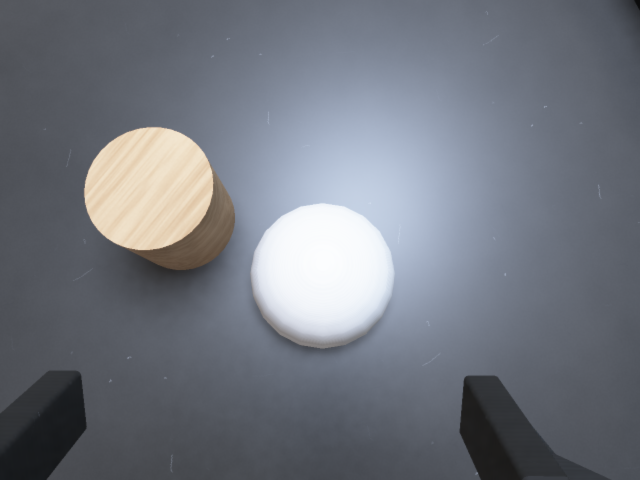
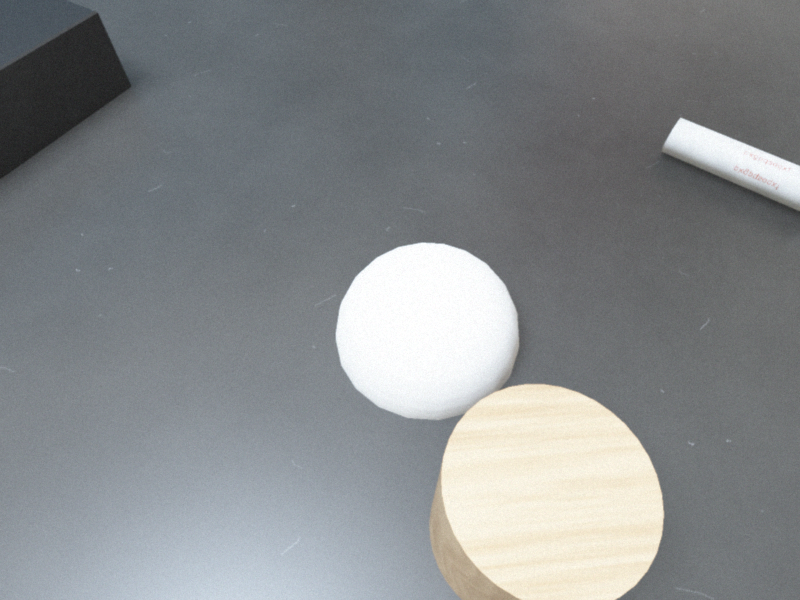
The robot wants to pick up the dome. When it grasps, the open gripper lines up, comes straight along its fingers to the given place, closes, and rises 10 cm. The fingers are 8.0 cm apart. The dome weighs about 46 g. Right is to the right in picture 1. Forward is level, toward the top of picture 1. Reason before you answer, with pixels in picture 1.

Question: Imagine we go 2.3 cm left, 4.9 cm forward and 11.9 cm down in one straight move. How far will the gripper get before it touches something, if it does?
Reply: Path of the gripper's tip: (272, 402) to (250, 264)
Height above the table: 11.7 cm to -0.1 cm
After 9.6 cm, a finger hits the dome at (353, 292).
Answer: About 9.6 cm
